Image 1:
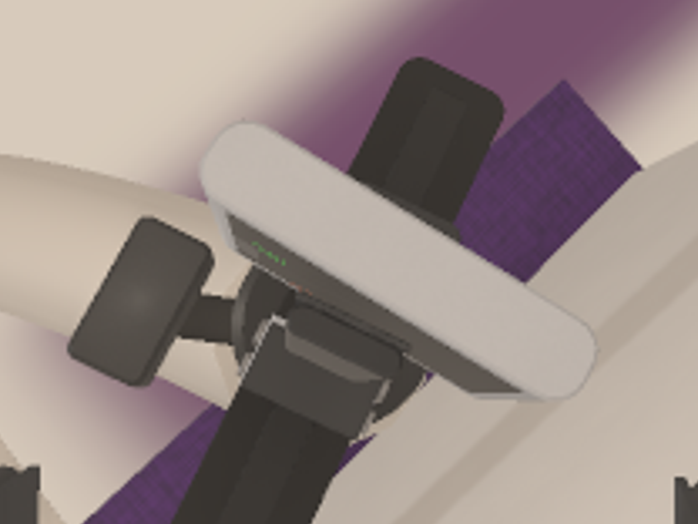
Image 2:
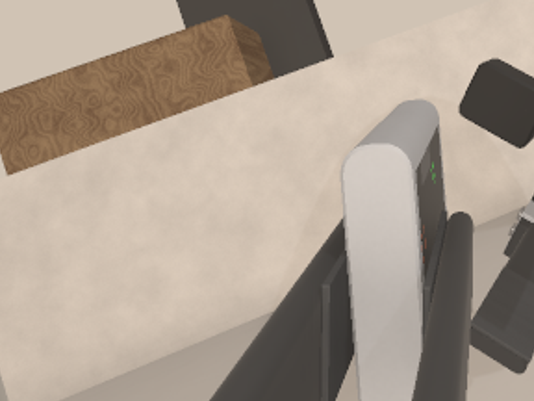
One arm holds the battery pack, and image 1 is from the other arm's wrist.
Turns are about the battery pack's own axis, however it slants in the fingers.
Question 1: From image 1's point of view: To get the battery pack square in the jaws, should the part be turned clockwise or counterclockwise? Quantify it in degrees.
counterclockwise, 5°
